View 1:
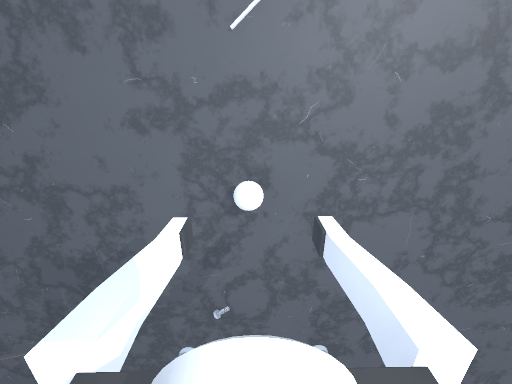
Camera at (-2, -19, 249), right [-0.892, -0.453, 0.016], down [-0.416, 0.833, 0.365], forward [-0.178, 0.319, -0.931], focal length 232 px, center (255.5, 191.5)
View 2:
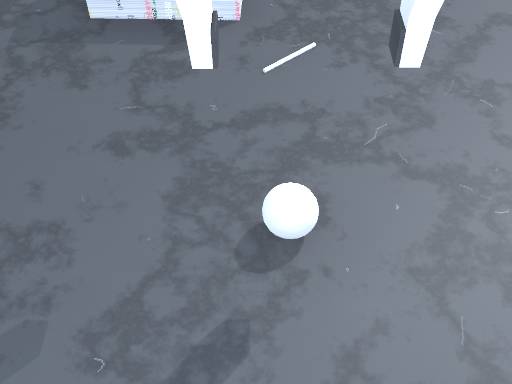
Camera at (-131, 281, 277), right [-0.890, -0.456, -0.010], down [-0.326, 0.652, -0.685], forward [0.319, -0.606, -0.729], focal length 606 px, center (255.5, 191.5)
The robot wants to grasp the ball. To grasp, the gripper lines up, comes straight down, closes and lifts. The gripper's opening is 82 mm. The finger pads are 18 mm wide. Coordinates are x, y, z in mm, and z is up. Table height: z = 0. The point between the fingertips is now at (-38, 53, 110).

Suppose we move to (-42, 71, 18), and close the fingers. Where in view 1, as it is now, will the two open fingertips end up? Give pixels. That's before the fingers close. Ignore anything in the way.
(210, 199) and (286, 199)

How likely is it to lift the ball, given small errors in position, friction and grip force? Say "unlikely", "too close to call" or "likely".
likely
